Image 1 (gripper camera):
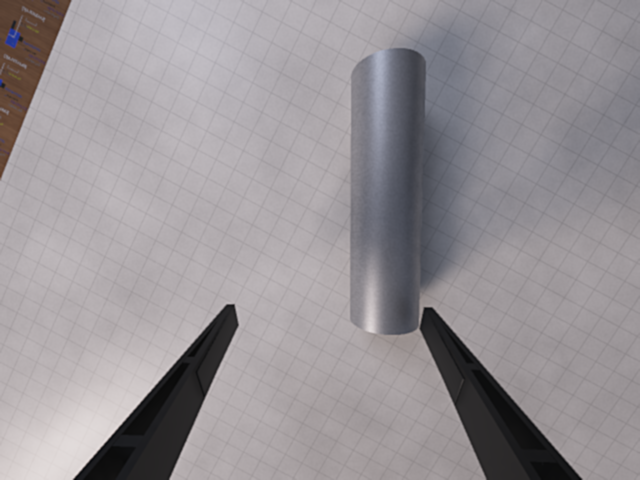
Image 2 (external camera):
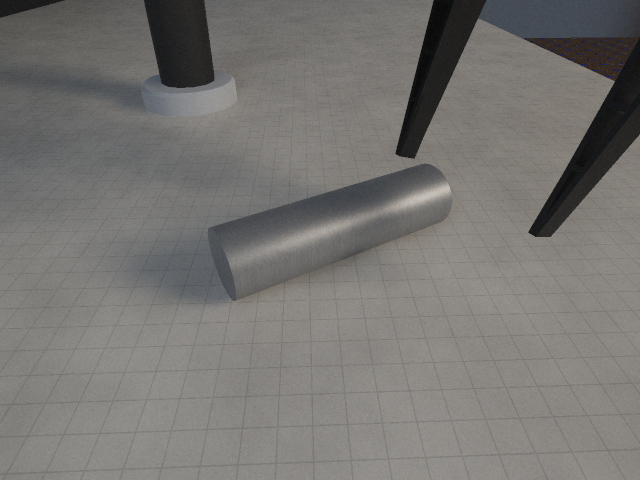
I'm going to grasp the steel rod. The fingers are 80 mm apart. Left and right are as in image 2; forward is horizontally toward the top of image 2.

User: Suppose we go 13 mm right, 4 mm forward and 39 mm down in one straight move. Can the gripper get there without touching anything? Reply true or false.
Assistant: false
